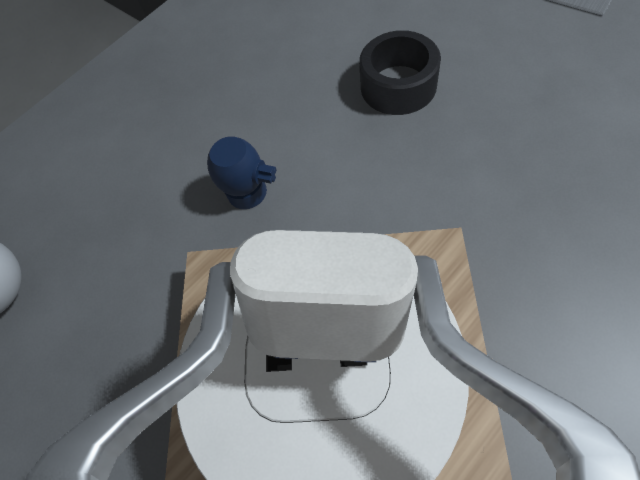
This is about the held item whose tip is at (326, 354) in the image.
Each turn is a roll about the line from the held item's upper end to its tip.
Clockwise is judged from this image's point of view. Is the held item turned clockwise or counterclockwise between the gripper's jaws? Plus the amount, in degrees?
5 deg clockwise
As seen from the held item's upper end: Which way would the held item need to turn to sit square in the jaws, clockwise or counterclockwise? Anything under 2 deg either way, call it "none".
Counterclockwise
